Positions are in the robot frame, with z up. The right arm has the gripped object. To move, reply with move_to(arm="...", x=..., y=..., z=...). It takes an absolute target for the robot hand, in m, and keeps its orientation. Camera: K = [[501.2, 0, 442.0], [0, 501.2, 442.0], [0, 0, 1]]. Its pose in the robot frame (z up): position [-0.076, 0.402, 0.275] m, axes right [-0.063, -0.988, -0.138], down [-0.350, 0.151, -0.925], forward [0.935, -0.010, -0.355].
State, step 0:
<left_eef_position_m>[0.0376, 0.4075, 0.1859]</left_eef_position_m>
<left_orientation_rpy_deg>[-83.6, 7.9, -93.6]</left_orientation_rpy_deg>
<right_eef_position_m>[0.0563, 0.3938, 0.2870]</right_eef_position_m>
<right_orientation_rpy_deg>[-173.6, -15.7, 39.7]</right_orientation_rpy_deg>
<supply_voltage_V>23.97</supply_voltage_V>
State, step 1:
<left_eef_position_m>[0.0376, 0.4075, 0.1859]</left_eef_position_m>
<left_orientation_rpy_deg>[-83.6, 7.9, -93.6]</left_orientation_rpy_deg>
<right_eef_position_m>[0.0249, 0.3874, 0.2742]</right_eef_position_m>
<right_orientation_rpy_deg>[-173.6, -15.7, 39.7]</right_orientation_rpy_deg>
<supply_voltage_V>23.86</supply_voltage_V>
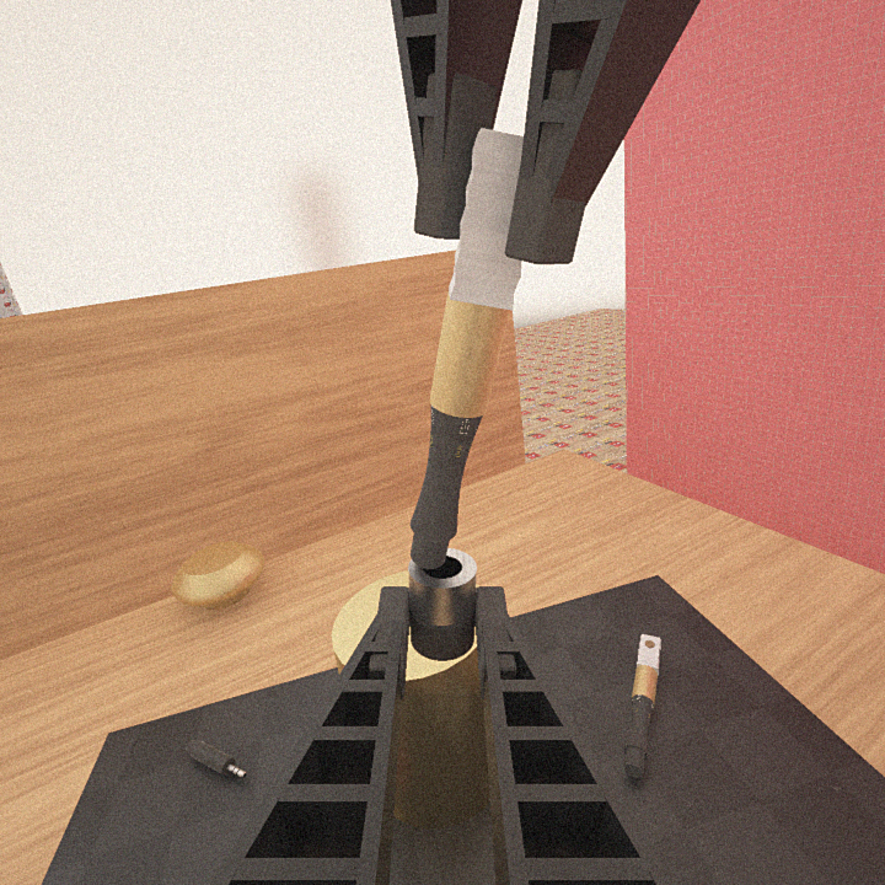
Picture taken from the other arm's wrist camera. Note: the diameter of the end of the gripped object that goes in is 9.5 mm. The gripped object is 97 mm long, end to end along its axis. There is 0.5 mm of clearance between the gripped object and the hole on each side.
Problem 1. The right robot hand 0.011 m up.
move_to(arm="right", x=0.0249, y=0.3874, z=0.2852)
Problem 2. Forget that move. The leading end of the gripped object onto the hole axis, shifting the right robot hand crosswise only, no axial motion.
move_to(arm="right", x=0.0218, y=0.3837, z=0.2737)
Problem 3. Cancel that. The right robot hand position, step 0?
[0.0563, 0.3938, 0.2870]
